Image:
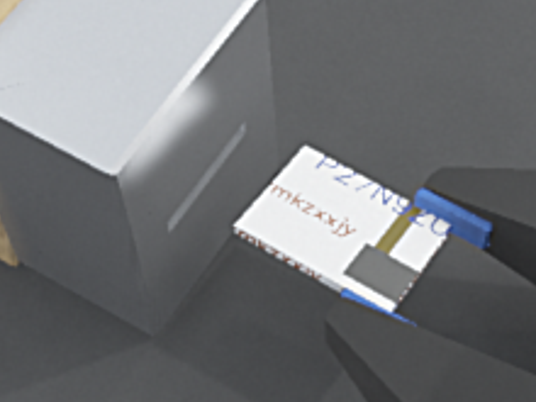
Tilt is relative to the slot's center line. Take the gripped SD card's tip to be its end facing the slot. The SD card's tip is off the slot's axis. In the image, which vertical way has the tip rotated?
Up
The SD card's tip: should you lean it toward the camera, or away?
away
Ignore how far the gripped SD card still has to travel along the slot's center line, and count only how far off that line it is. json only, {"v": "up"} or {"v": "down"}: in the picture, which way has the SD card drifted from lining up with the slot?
{"v": "up"}
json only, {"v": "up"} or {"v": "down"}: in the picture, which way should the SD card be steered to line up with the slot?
{"v": "down"}
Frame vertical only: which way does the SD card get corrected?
Toward the bottom
